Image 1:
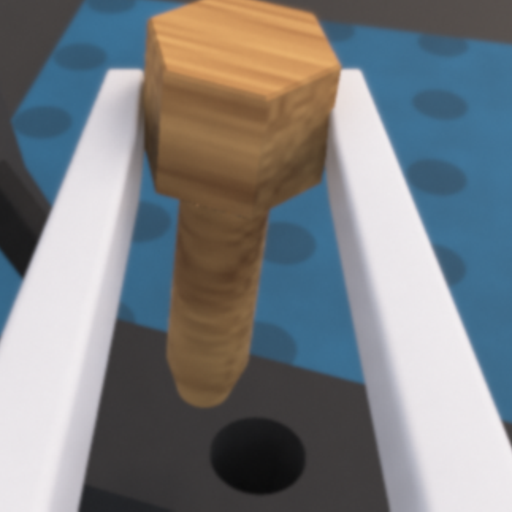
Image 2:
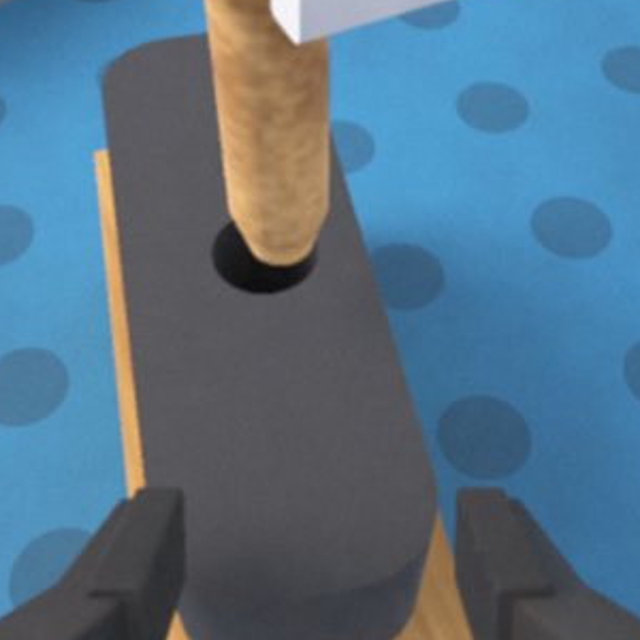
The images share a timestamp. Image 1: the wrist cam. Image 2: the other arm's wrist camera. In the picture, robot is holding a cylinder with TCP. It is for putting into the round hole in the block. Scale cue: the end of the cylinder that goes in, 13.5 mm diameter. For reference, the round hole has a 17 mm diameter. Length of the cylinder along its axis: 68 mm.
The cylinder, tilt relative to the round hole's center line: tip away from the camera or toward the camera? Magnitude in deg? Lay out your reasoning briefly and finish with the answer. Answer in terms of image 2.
If it were straight, the cylinder would be seen about 39° from end-on
It's seen about 42° from end-on
Its top leans 42 - 39 = 3° away from the camera, so its tip points toward the camera
=> Toward, 3°
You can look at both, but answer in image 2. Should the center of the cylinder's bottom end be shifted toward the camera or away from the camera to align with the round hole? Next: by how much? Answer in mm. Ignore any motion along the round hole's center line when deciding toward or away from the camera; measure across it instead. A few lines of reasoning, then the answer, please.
Image 2: tip at (281, 240), round hole at (265, 251)
Image 1: tip at (203, 386), round hole at (257, 454)
Let g be the gap along the axis, d the offset away from image 2's camera, and s the offset to the right in image 2
s ≈ 2.5 mm
In image 2 it looks 1.3 mm out along the axis: 0.62 g + 0.79 d - 0.01 s = 1.3
In image 1 it looks 10.1 mm out along the axis: 0.64 g - 0.26 d - 0.72 s = 10.1
Solving: g = 14.6 mm, d = -9.8 mm
=> Away, 9.8 mm
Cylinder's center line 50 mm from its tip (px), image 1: (230, 149)
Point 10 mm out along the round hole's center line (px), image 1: (261, 416)
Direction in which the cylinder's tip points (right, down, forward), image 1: [-0.09, 0.81, 0.58]
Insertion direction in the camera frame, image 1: [-0.05, 0.82, 0.57]
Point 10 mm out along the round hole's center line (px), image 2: (262, 209)
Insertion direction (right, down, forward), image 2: [0.00, 0.59, 0.80]
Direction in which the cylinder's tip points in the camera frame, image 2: [0.01, 0.63, 0.77]
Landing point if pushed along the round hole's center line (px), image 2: (284, 300)
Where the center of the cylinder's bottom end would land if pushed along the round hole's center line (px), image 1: (200, 444)
